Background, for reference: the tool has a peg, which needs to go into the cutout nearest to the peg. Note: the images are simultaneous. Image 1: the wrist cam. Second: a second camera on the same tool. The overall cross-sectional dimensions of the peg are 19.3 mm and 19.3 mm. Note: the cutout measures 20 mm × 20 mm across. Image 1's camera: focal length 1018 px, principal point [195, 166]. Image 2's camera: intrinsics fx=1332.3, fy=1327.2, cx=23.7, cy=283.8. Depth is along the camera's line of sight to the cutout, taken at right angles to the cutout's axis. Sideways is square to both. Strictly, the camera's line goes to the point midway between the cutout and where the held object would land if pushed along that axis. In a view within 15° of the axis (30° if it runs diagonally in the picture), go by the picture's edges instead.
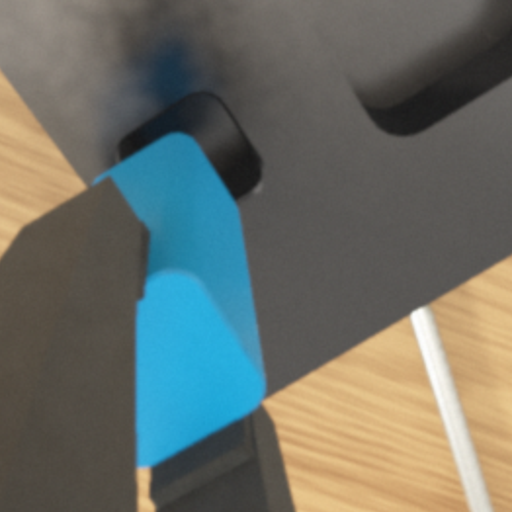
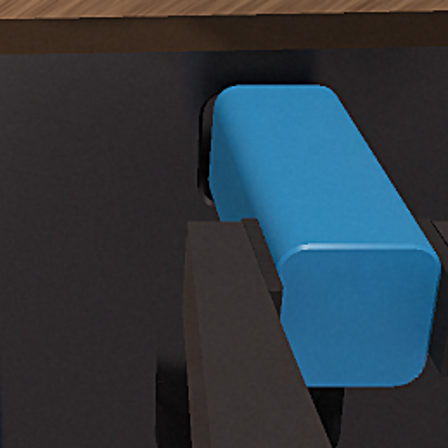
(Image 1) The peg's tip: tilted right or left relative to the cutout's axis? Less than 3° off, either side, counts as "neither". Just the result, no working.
neither
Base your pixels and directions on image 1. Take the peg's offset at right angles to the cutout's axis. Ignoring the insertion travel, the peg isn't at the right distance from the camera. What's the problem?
It's too far from the camera.
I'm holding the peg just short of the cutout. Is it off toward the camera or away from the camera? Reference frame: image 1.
It's off away from the camera.
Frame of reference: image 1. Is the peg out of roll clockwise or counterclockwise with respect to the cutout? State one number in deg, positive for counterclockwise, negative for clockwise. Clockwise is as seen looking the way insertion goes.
-1.8
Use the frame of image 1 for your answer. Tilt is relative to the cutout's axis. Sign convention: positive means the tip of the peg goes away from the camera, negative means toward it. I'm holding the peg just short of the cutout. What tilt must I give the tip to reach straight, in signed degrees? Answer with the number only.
-1.9
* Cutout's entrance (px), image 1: [191, 165]
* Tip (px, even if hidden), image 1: [165, 204]
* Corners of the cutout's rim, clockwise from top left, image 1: [109, 149], [208, 85], [271, 180], [174, 240]
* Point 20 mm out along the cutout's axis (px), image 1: [194, 205]
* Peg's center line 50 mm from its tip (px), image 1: [157, 342]
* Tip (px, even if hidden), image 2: [272, 143]
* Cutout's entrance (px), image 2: [262, 149]
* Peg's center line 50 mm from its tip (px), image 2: [339, 290]
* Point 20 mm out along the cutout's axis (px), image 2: [278, 198]
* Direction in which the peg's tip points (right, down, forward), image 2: [0.00, -0.46, 0.89]
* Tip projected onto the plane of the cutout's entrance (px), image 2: [264, 119]
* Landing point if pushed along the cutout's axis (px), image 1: [165, 182]
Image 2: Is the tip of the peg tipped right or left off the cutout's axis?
Left
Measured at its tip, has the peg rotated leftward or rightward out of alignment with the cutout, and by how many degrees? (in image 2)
Leftward, 2.0°
